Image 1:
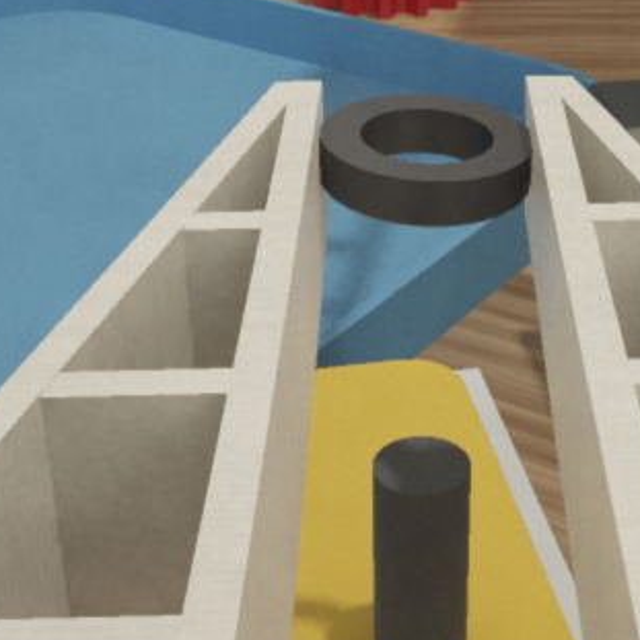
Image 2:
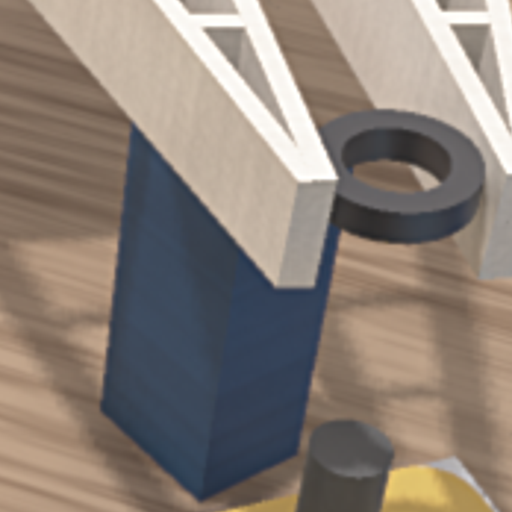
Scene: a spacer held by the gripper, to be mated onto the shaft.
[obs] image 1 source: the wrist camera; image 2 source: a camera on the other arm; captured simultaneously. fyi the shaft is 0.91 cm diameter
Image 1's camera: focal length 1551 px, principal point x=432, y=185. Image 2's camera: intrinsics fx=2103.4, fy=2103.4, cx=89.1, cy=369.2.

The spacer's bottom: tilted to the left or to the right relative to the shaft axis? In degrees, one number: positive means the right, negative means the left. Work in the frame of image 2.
2
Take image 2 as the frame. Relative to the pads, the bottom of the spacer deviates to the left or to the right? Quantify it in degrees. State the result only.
Right, 4°
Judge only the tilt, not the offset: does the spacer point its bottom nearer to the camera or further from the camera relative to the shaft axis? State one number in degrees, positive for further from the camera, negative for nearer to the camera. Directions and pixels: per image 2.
1
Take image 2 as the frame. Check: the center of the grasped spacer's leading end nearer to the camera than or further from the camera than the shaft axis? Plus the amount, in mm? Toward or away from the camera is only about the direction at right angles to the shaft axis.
Further, 3.2 mm
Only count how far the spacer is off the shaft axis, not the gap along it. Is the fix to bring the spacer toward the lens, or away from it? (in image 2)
Toward the lens, 3.2 mm.
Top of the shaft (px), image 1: x=421, y=464
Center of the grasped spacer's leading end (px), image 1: x=424, y=180
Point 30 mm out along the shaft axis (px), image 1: x=424, y=168
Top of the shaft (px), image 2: x=351, y=447
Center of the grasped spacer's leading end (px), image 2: x=391, y=193
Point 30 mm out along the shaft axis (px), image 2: x=400, y=219
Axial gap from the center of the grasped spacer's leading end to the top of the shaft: 30.6 mm
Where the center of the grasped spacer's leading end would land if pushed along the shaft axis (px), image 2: x=342, y=425
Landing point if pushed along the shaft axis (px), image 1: x=421, y=488
